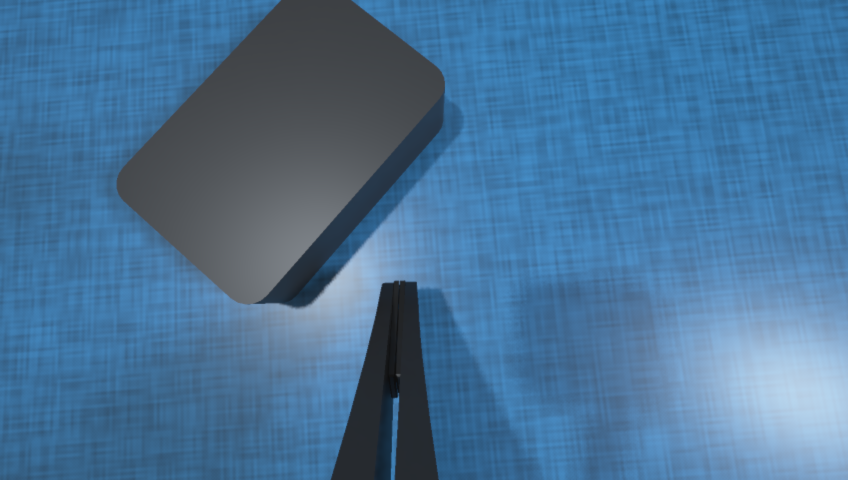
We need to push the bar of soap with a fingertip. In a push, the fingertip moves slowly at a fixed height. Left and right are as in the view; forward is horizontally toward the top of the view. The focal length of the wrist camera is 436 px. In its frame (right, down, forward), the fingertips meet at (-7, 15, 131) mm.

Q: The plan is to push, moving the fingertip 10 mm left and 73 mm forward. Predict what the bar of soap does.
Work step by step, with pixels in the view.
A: The push goes from (400, 291) to (370, 64).
In the view, it goes mostly up.
The center of mass is at (295, 147). Projected to the push's height, it's at (287, 138).
The push's line passes right of the center of mass.
Pushing up, right of the center of mass, turns it counterclockwise.
Answer: It slides, and turns counterclockwise by about 30° (seen from above).

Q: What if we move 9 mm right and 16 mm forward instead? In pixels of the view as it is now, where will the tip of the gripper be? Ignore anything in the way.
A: (429, 237)

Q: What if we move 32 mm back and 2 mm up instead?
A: (399, 403)
